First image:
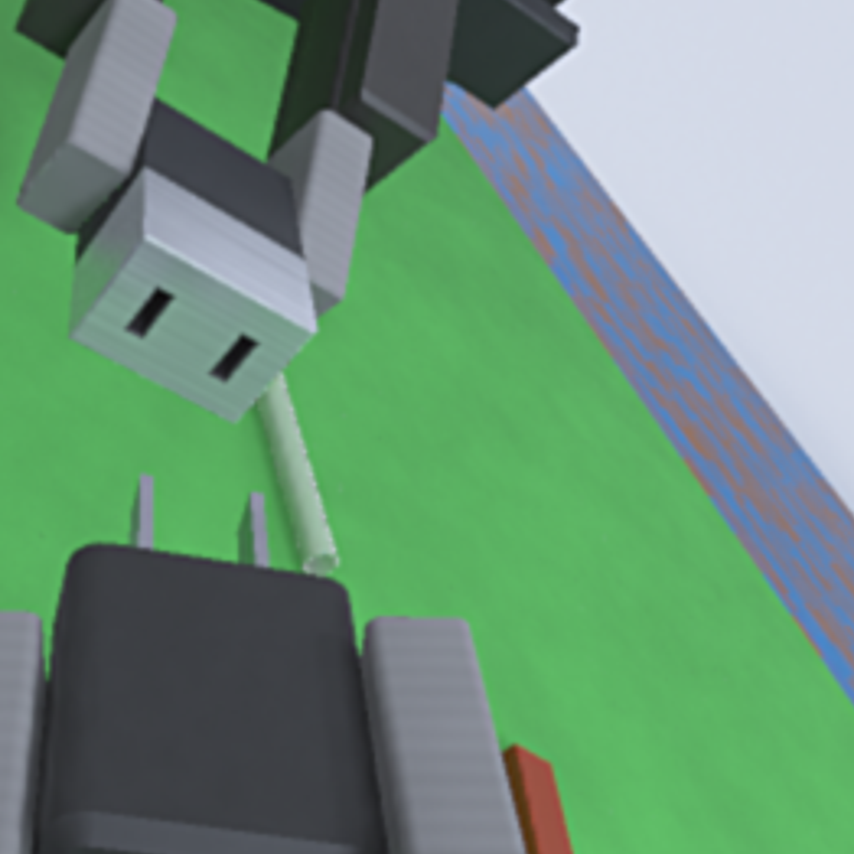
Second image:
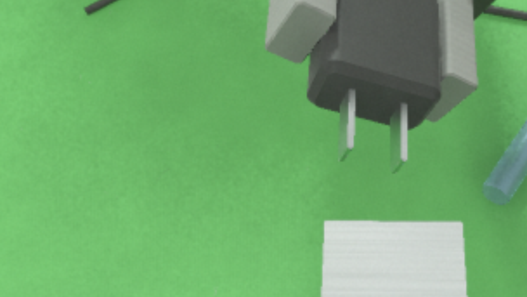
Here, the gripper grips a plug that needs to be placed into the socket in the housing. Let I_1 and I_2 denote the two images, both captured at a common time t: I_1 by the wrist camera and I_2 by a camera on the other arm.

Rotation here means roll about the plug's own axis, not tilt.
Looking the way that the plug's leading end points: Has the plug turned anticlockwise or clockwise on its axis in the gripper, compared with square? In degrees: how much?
clockwise, 11°
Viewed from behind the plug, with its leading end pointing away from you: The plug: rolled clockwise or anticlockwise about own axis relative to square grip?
clockwise
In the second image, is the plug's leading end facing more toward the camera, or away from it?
toward
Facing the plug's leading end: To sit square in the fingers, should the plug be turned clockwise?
yes
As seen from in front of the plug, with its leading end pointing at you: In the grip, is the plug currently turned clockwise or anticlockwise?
anticlockwise
